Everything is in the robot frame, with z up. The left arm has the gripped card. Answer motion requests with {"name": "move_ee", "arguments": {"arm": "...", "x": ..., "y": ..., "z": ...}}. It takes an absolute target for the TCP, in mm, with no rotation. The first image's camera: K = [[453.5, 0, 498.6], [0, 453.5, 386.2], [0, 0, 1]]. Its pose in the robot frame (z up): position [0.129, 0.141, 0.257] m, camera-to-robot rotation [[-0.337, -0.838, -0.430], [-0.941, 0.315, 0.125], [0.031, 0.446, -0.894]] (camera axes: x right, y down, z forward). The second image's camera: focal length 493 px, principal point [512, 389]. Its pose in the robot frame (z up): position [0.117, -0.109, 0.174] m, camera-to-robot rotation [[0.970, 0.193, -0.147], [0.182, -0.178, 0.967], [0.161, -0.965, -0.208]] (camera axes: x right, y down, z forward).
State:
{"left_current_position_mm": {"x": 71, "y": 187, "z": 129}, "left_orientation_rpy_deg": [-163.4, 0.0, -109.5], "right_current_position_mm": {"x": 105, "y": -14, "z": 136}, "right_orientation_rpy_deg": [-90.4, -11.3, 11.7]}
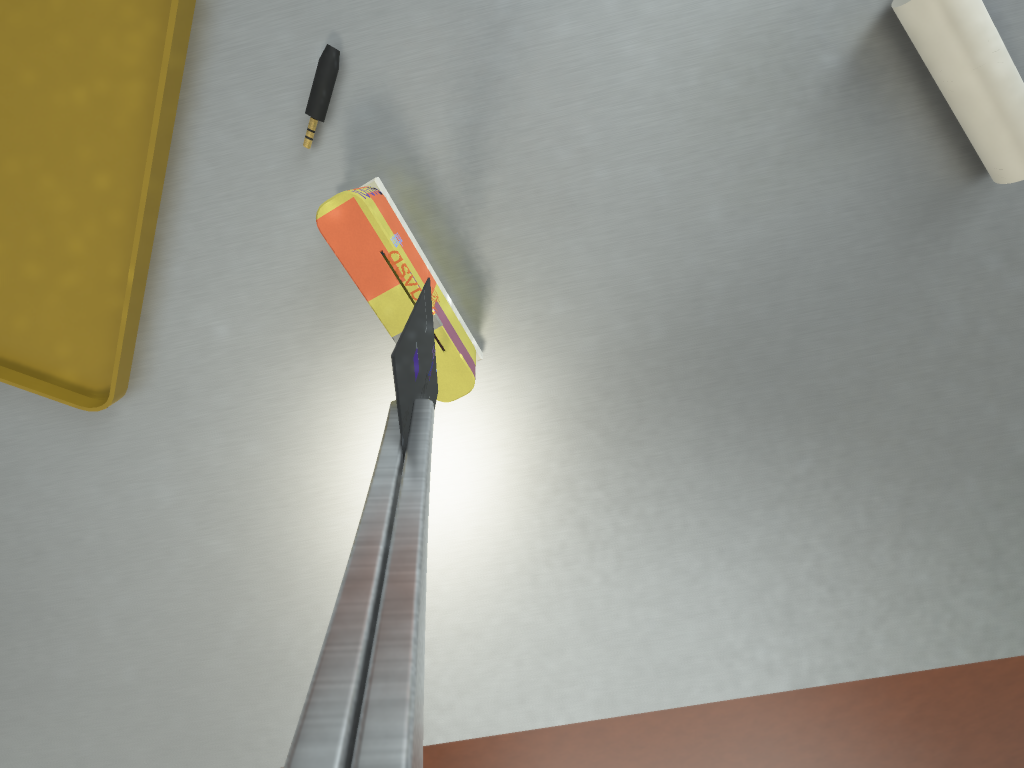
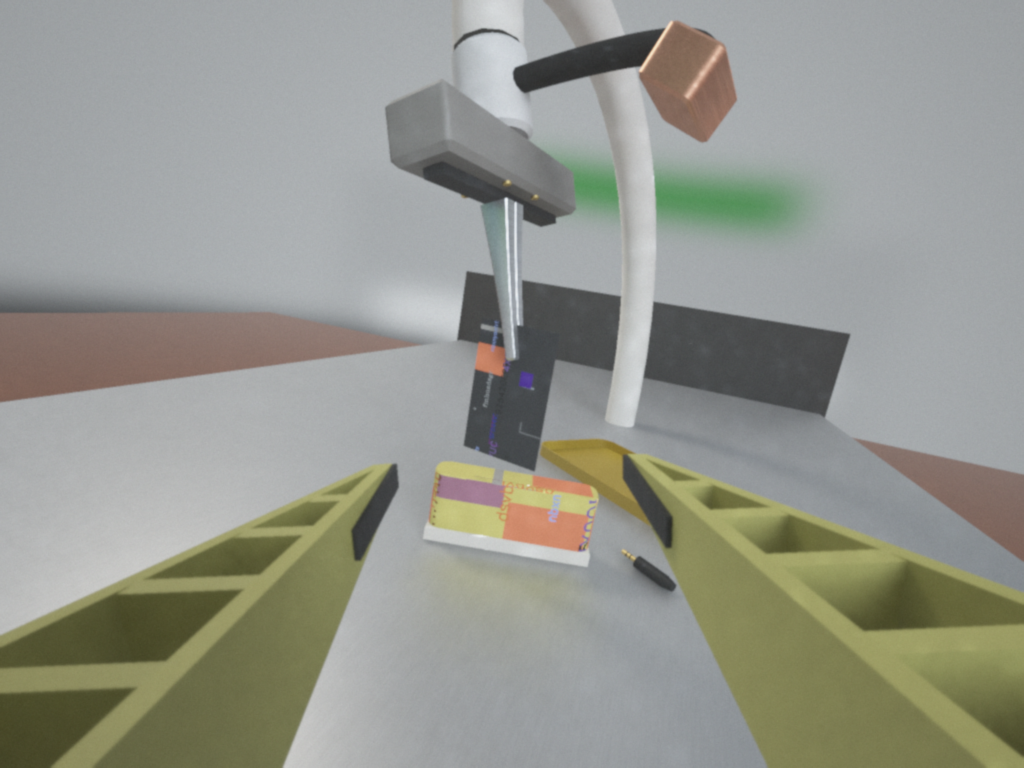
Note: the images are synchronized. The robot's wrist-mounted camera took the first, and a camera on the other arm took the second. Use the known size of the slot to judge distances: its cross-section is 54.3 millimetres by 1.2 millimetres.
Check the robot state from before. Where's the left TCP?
{"x": 71, "y": 187, "z": 129}
